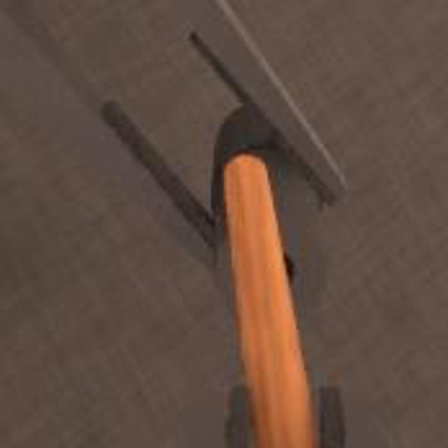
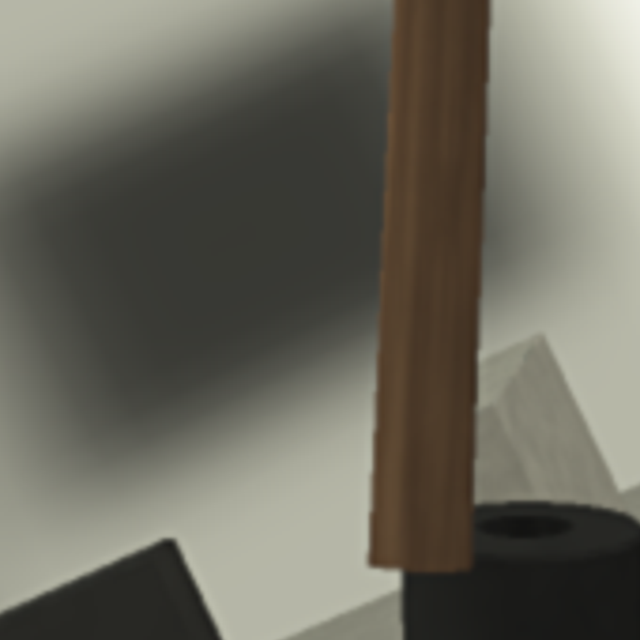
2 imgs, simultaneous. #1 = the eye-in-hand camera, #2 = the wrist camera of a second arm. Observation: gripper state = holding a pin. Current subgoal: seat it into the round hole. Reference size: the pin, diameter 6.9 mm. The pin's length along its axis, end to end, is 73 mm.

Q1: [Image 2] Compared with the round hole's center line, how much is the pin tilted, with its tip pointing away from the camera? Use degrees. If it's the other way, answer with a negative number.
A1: -9
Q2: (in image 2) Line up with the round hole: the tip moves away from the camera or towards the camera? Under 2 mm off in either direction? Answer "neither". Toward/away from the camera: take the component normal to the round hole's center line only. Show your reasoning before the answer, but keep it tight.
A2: Image 2: tip at (419,566), round hole at (525,526)
Image 1: tip at (245,175), round hole at (271,271)
Let g be the gap along the axis, d the offset away from image 2's camera, and s the offset to the right in image 2
s ≈ -7.5 mm
In image 2 it looks -2.6 mm out along the axis: 0.98 g + 0.22 d + 0.01 s = -2.6
In image 1 it looks -14.5 mm out along the axis: 0.39 g + 0.72 d + 0.58 s = -14.5
Solving: g = 0.7 mm, d = -14.5 mm
Answer: away
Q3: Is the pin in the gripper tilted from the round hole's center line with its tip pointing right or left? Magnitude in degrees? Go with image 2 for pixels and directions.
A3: 2 degrees left
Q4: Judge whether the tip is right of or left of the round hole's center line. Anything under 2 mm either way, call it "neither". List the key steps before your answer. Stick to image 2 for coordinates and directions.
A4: Tip at (419,566), round hole at (525,526)
Gap along the axis ≈ 0.7 mm
Pushed straight in, it lands at (419,577)
Its miss has a component of 105.3 px left
Scale that way ≈ 14.12 px/mm
Offset = 105.3 / 14.12 = 7.5 mm
Answer: left
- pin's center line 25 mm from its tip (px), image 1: (258,261)
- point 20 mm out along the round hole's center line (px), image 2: (523,258)
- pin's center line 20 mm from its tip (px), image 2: (431,265)
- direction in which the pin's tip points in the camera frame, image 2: [-0.03, 0.98, -0.21]
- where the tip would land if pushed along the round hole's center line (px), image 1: (245,174)
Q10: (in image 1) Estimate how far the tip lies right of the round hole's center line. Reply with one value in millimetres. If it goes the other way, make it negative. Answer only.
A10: -3.8
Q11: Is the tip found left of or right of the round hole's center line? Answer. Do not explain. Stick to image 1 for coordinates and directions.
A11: left
